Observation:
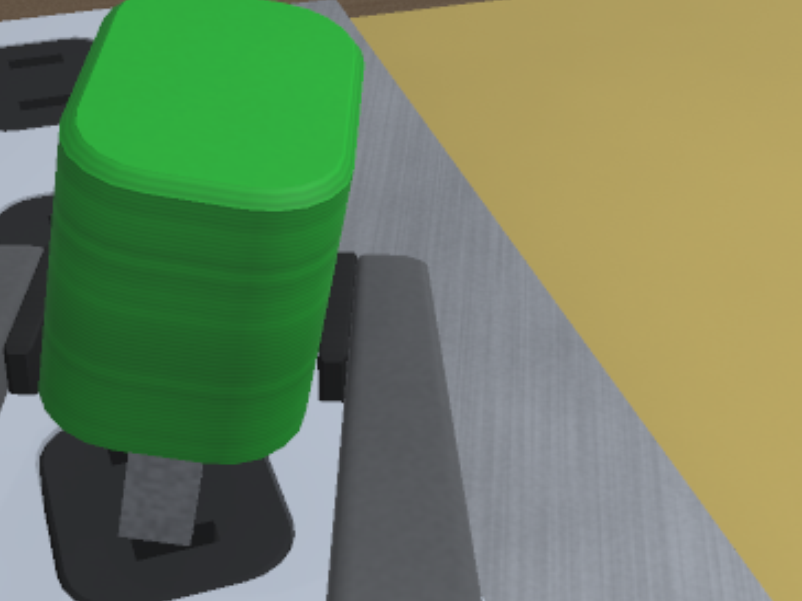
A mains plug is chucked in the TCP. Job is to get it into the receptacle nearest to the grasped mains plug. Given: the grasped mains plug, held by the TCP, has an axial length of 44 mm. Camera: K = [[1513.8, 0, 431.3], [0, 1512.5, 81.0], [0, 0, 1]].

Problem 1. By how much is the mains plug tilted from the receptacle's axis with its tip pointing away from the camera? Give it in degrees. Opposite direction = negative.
4.4
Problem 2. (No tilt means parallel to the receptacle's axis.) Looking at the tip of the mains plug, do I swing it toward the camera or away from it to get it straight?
Toward
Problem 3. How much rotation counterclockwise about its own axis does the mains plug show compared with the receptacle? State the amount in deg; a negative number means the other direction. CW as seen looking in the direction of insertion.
-20.3
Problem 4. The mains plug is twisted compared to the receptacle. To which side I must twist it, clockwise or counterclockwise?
Counterclockwise
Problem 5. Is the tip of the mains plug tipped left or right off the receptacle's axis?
left
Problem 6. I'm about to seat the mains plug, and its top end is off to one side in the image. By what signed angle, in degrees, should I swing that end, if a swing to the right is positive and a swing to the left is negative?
-8.6°
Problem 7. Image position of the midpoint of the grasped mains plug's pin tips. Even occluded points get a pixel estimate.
x=166, y=485
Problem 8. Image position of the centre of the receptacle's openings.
x=161, y=492
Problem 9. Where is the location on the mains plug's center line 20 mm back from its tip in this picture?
x=190, y=317
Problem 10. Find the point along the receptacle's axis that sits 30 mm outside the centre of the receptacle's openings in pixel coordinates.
x=141, y=218
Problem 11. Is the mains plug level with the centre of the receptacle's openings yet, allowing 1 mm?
yes
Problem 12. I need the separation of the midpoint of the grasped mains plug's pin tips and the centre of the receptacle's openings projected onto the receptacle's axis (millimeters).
0.9
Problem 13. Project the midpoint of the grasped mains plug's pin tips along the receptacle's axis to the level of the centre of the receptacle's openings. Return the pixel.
x=167, y=492
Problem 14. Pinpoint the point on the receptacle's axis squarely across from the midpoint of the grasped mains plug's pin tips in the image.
x=161, y=485
